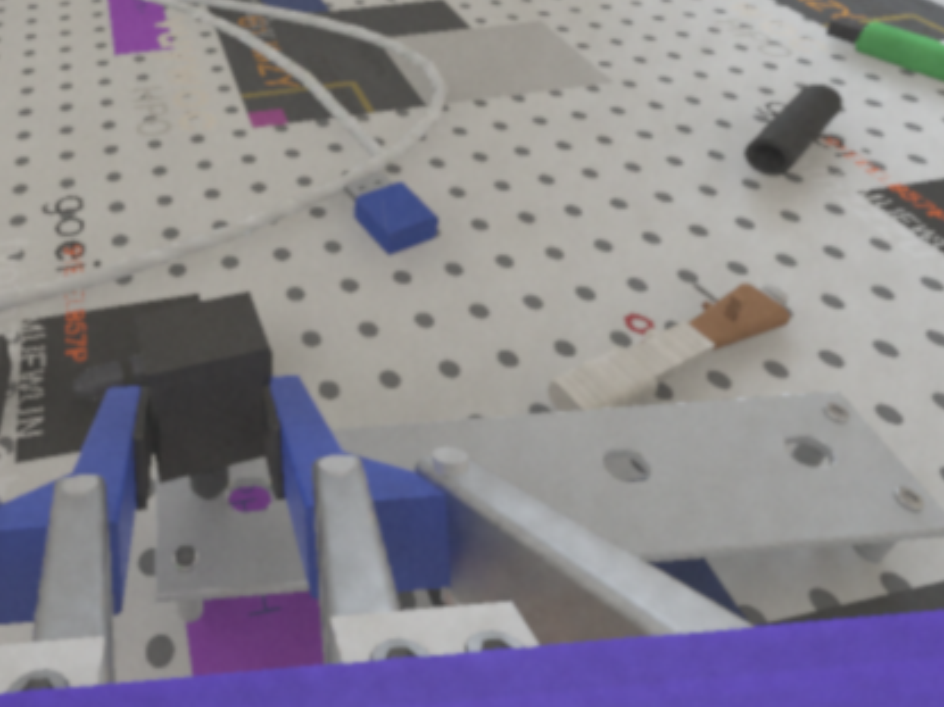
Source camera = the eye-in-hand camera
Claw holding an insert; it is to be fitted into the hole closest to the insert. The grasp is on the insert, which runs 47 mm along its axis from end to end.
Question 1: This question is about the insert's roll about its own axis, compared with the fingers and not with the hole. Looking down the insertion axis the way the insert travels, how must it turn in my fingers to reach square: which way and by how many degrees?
Clockwise, 10 degrees

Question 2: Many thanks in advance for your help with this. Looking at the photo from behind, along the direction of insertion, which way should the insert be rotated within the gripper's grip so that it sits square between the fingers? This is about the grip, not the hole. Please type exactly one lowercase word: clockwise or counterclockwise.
clockwise

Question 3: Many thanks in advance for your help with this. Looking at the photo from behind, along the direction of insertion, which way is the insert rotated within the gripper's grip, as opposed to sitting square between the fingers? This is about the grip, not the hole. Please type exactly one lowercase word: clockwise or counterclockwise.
counterclockwise

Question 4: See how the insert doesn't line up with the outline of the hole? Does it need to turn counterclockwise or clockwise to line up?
clockwise

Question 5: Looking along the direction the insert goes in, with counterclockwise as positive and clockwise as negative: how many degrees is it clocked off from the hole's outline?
10°

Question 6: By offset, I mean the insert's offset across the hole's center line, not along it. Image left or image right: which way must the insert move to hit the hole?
Image right
